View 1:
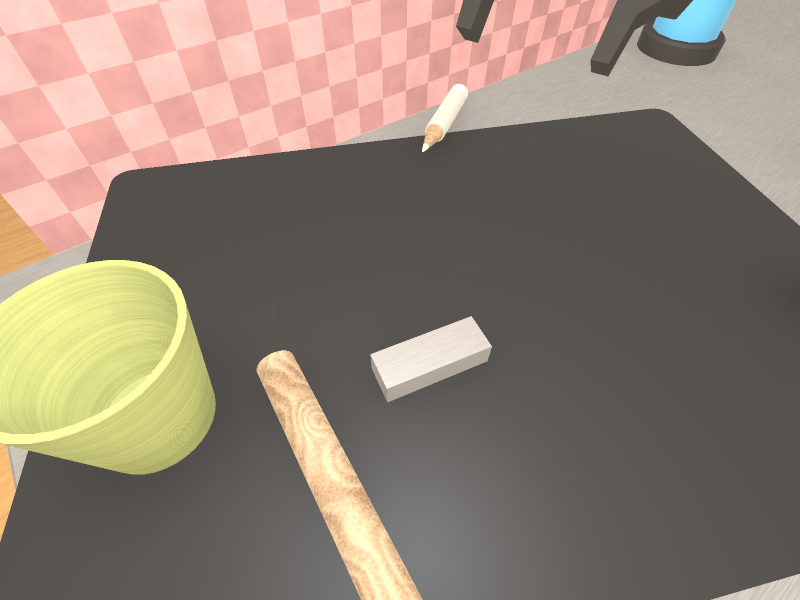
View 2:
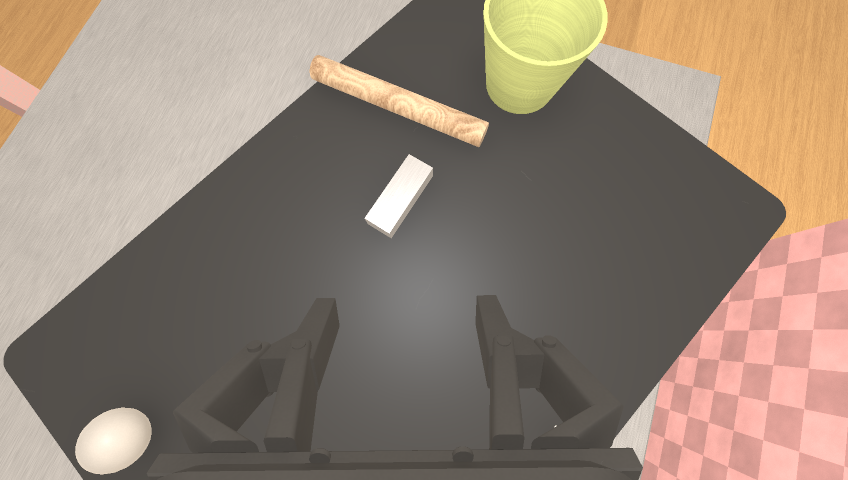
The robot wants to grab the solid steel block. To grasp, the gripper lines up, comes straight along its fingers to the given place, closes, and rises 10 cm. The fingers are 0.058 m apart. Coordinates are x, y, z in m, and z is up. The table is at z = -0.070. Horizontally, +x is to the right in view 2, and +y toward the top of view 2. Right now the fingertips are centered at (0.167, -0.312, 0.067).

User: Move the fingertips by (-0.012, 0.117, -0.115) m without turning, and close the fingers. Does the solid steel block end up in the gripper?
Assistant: No.
